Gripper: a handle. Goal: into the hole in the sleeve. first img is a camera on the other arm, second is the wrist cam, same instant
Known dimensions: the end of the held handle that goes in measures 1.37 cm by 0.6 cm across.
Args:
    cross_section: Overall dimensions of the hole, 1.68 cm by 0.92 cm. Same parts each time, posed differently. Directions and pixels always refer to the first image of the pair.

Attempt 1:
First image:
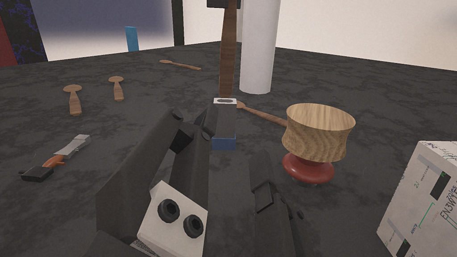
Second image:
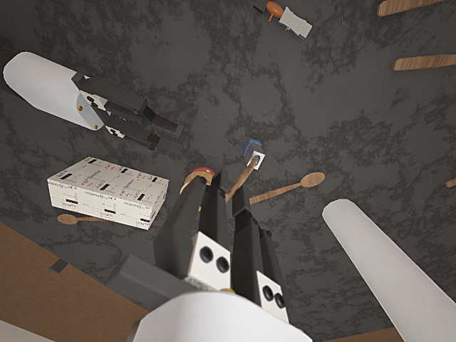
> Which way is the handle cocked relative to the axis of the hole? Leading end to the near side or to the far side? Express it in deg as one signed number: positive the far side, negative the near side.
20.9
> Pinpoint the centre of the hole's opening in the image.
(225, 100)
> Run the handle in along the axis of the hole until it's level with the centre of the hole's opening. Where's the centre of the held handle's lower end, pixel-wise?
(225, 101)
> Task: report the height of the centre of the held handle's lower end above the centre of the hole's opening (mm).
5.1 mm

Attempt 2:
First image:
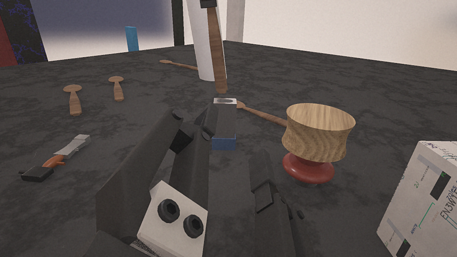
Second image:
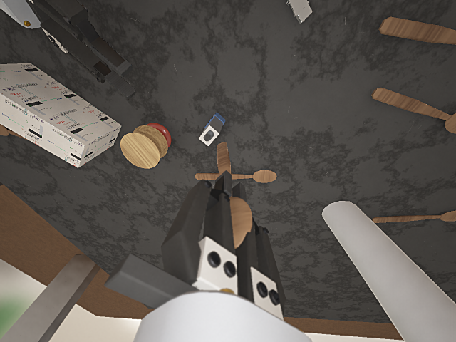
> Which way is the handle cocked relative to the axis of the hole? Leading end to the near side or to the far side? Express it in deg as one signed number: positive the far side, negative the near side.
-6.8
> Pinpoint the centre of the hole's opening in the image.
(225, 100)
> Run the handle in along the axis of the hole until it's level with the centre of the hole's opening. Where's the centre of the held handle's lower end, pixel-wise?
(222, 94)
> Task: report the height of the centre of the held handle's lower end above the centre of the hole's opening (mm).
1.8 mm

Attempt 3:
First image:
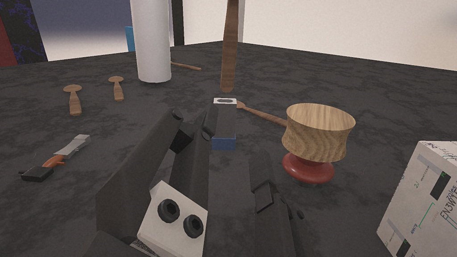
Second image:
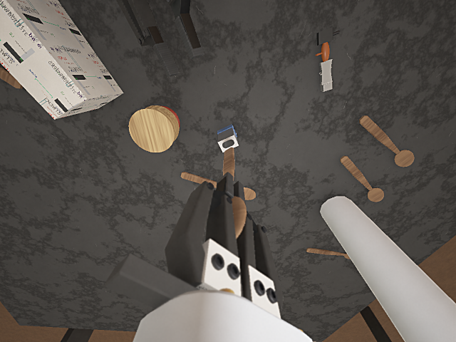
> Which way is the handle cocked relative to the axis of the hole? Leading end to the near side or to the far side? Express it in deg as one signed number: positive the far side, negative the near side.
2.0
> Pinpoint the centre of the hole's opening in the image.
(225, 100)
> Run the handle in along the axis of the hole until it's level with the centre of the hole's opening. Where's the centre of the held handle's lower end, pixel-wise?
(226, 99)
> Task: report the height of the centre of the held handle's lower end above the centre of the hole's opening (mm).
8.2 mm

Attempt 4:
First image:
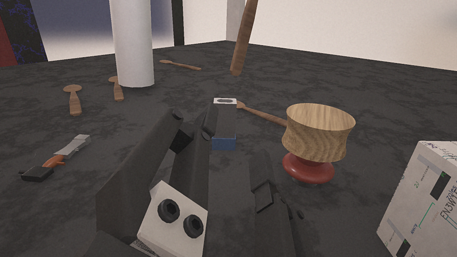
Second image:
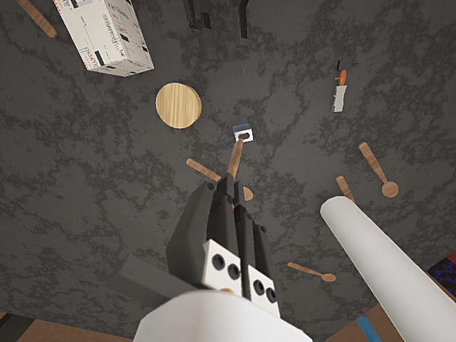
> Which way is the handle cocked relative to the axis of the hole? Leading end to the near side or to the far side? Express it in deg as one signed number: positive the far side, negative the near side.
-9.8
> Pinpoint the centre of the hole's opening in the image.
(225, 100)
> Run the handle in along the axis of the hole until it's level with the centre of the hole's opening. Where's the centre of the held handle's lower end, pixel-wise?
(233, 101)
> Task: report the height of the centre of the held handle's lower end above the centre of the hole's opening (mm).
27.0 mm
